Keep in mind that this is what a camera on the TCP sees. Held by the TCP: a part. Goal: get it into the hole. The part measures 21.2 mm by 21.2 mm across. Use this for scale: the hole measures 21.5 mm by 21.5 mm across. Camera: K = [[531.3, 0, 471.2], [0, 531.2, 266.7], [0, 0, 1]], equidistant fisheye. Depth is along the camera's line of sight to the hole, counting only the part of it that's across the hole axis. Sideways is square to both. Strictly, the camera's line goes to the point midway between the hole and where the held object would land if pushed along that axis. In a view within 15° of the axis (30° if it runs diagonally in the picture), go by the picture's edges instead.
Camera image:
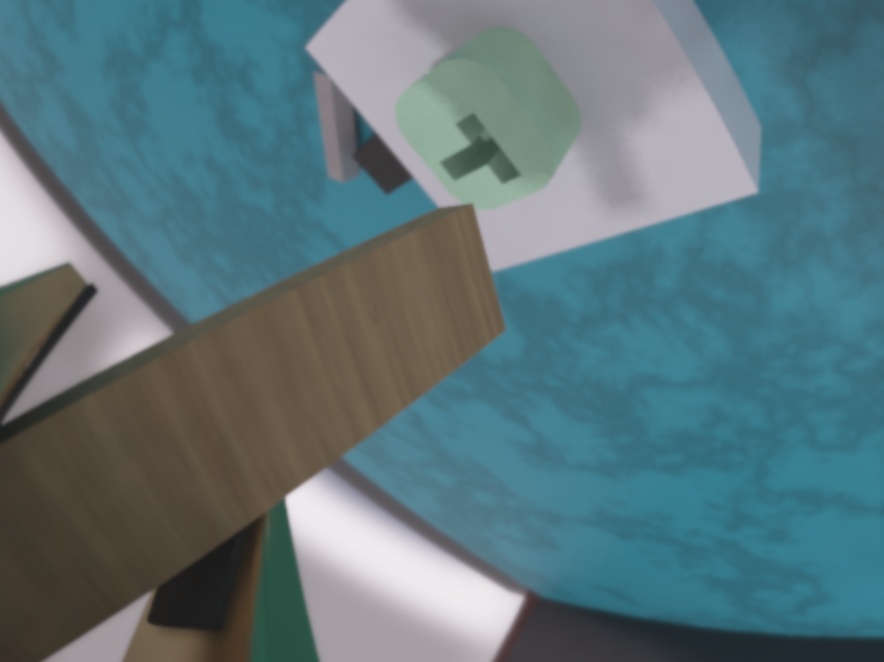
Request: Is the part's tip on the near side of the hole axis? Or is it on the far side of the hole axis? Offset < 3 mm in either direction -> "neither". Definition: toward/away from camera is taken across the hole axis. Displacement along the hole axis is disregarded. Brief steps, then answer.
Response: Tip at (446, 266), hole at (471, 158)
Gap along the axis ≈ 55.3 mm
Pushed straight in, it lands at (555, 114)
Its miss has a component of 86.7 px to the near side
Scale that way ≈ 2.97 px/mm
Offset = 86.7 / 2.97 = 29.2 mm
Final answer: near side

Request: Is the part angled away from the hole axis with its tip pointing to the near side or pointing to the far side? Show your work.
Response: If it were straight, the part would be seen about 55° from end-on
It's seen about 48° from end-on
Its back end leans 55 - 48 = 7° to the near side, so its tip points to the far side
Final answer: far side

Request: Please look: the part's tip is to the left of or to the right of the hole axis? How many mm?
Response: right, 9.8 mm

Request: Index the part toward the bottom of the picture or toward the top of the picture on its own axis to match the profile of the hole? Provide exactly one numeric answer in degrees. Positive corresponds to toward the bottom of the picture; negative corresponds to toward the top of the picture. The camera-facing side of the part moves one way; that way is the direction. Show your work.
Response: Across its tip, its midline runs from (431, 214) to (460, 316)
Matched to the hole, that would run from (422, 216) to (469, 316)
So it's rolled about 13° toward the bottom of the picture
Final answer: -13
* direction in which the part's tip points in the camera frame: [0.61, -0.37, 0.70]
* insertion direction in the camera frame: [0.44, -0.67, 0.60]
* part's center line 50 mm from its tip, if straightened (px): (267, 523)
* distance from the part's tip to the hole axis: 30.8 mm
